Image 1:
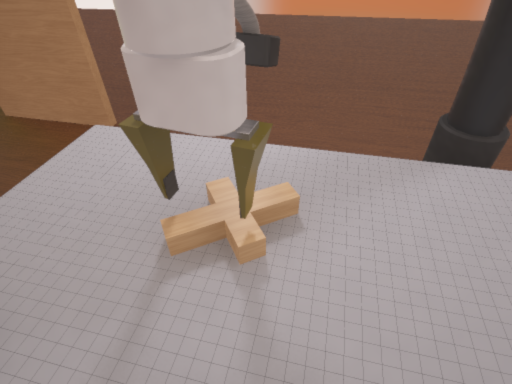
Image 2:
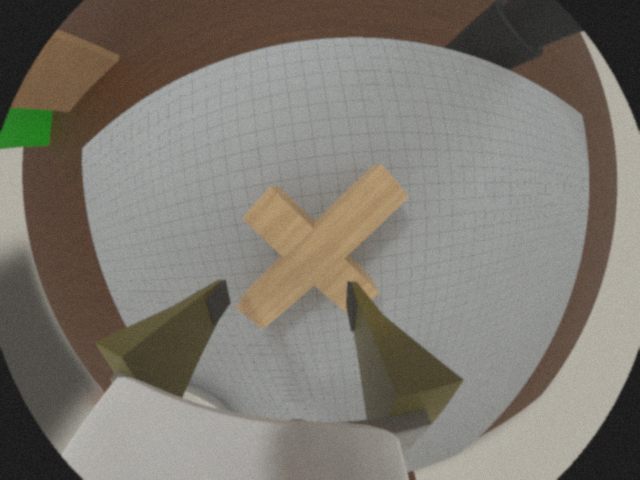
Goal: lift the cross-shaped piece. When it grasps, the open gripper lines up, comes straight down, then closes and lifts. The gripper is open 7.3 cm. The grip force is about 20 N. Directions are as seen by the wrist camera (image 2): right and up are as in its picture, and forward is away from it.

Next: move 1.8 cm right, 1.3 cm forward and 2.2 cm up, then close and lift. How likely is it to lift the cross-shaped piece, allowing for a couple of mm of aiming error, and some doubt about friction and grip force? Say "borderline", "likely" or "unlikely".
likely

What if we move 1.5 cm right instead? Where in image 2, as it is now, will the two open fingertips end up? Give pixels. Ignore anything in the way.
(249, 292) and (370, 292)

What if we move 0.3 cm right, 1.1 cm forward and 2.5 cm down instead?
(242, 322) and (348, 324)

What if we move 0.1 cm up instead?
(228, 290) and (346, 292)

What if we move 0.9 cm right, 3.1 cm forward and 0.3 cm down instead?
(256, 286) and (353, 286)

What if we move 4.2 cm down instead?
(235, 349) and (344, 354)

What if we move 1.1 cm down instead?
(230, 307) and (345, 310)

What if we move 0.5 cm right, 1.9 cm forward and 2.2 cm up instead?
(244, 254) and (350, 254)

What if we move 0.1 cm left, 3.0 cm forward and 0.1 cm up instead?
(243, 281) and (339, 282)
